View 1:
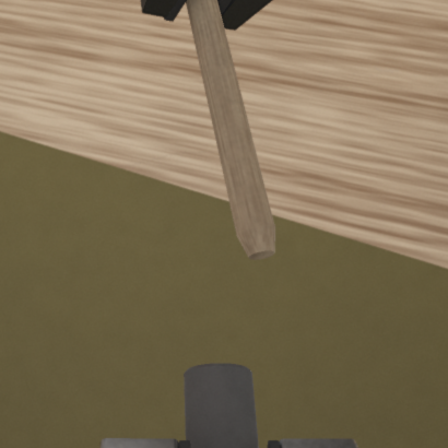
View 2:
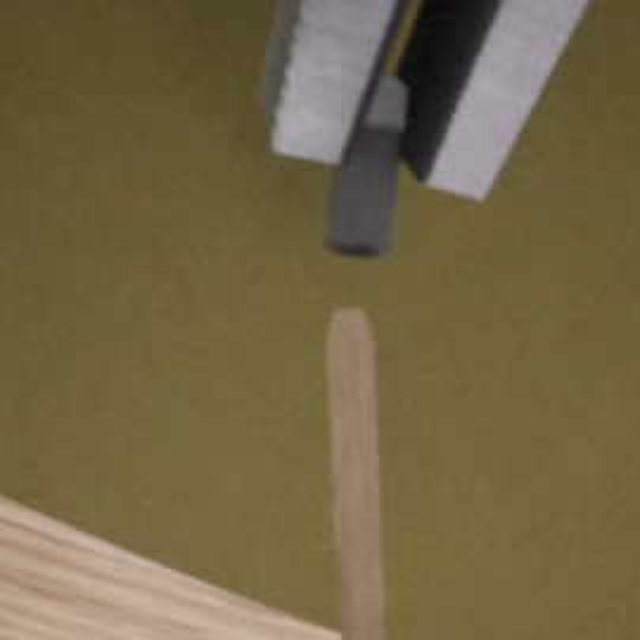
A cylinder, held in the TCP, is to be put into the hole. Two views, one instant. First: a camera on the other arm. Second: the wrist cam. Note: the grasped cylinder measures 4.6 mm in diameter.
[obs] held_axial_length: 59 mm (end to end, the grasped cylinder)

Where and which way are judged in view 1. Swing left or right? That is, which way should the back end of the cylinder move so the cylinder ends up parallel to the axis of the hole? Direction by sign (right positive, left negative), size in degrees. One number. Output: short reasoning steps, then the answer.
Leading end at (261, 255)
30 mm back along its center line: (212, 46)
If it were straight, that would be at (240, 52)
The difference has a component of 27.6 px left
At about 7.06 px/mm, that's 27.6 / 7.06 = 3.9 mm
Its back end leans asin(3.9 / 30) = 7° that way, so its leading end points right
So: 7
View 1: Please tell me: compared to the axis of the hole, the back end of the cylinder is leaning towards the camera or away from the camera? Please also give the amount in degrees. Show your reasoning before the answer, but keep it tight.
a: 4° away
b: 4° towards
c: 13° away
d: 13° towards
Leading end at (261, 255)
30 mm back along its center line: (212, 46)
If it were straight, that would be at (240, 52)
The difference has a component of 9.2 px towards the camera
At about 4.35 px/mm, that's 9.2 / 4.35 = 2.1 mm
Its back end leans asin(2.1 / 30) = 4° that way, so its leading end points away from the camera
So: b
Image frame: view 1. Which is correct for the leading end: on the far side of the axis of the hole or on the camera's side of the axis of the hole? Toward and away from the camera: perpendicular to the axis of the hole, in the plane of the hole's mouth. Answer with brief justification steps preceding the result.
View 1: leading end at (261, 255), hole at (217, 370)
View 2: leading end at (348, 311), hole at (356, 251)
Let g be the gap along the axis, d the offset away from view 1's camera, and s the offset to the right in view 1
s ≈ 6.3 mm
In view 1 it looks 11.9 mm out along the axis: 0.98 g - 0.21 d + 0.01 s = 11.9
In view 2 it looks -0.1 mm across the axis (right is positive): -0.46 d - 0.89 s = -0.1
Solving: g = 9.5 mm, d = -12.0 mm
So: Camera's side
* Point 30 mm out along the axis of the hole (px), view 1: (205, 154)
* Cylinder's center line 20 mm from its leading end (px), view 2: (356, 507)
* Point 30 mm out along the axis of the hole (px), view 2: (329, 493)
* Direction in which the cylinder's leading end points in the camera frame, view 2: [-0.04, -1.00, -0.07]
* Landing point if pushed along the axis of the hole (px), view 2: (358, 221)
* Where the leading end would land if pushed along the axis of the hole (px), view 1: (270, 343)
